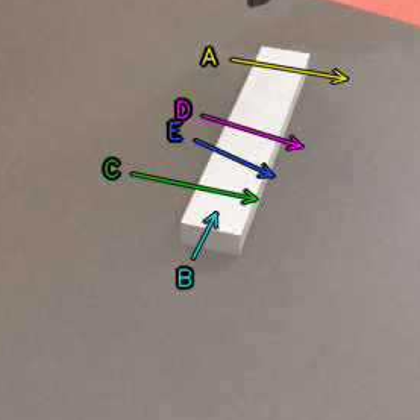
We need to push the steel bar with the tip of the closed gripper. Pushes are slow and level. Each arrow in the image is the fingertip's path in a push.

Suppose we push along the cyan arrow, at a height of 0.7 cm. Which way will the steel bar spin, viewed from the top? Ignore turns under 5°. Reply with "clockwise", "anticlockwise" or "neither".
neither

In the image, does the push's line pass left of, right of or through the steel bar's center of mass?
Through it

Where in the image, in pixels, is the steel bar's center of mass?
[252, 138]

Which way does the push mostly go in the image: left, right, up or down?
up

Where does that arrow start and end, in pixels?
From [193, 258] to [215, 213]
